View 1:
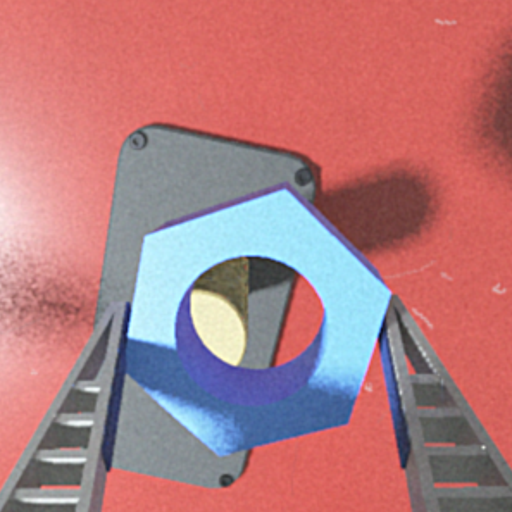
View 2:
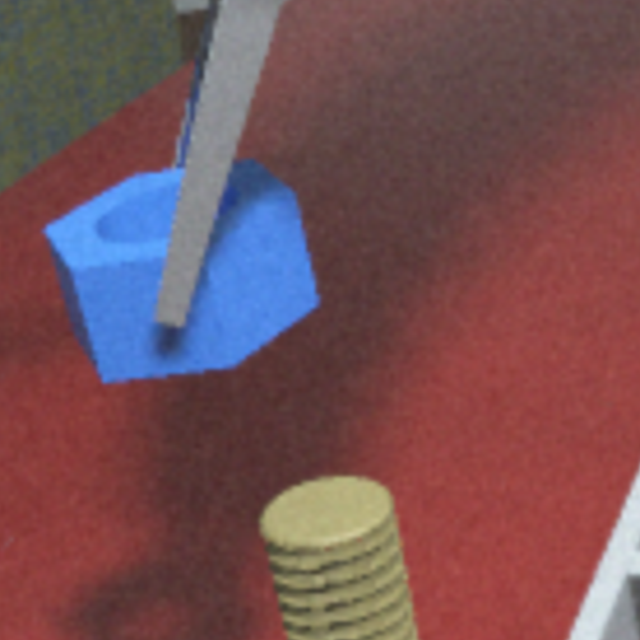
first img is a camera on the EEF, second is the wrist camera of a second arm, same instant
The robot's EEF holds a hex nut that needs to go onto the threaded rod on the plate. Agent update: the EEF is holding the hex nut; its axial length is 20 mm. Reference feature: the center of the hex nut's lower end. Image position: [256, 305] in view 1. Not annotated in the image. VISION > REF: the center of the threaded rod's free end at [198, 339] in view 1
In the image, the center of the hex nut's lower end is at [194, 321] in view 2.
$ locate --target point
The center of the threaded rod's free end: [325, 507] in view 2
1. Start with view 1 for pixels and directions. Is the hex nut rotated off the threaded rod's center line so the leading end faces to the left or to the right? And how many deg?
right, 4°
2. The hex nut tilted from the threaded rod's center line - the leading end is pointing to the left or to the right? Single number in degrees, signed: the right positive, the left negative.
4
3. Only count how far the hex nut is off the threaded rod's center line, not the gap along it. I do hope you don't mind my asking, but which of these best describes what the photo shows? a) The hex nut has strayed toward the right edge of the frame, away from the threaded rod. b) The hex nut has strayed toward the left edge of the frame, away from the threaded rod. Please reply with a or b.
a
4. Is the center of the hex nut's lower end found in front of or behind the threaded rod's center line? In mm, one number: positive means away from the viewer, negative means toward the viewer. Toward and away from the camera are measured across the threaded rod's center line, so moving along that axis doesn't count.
-18.2
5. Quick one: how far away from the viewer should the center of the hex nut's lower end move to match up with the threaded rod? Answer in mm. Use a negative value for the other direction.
18.2
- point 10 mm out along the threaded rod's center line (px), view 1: [195, 353]
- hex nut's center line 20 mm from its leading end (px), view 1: [250, 332]
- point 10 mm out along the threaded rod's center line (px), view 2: [315, 454]
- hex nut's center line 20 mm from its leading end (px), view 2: [166, 213]
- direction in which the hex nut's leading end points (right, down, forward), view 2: [0.10, 0.85, 0.51]
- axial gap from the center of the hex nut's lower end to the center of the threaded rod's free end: 32.1 mm
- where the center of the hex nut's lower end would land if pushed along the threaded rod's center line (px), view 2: [229, 489]
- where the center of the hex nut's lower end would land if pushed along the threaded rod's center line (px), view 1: [255, 267]
